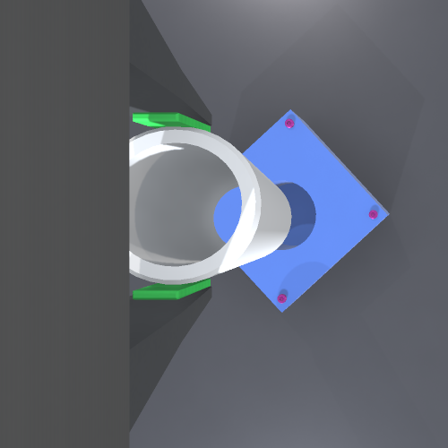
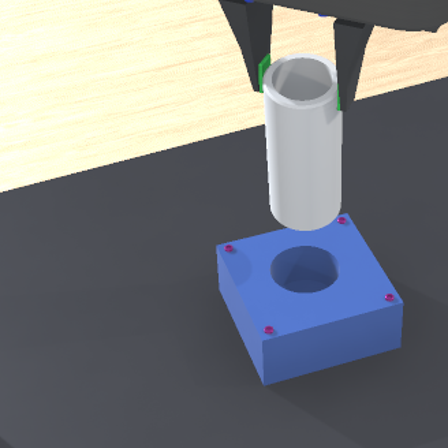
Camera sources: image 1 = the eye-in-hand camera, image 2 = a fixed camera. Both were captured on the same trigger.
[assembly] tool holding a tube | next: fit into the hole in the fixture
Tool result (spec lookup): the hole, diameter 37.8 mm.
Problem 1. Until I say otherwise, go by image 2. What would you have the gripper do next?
Tilt the tube's tail end 11° away from the camera, pivoting on its tip. Shift the tube 0.5 mm left and 1.4 mm toward the camera. Then push it straight in.
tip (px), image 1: (248, 217)
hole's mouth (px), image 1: (281, 215)
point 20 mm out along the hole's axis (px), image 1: (269, 216)
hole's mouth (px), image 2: (305, 269)
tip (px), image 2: (305, 203)
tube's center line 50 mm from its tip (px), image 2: (303, 136)
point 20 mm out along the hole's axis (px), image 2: (304, 240)
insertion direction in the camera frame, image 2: [0.00, 0.77, 0.63]
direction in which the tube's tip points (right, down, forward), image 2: [0.01, 0.64, 0.77]
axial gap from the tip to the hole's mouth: 44.6 mm
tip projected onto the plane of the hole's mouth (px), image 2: (306, 267)
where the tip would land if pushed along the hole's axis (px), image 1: (278, 215)
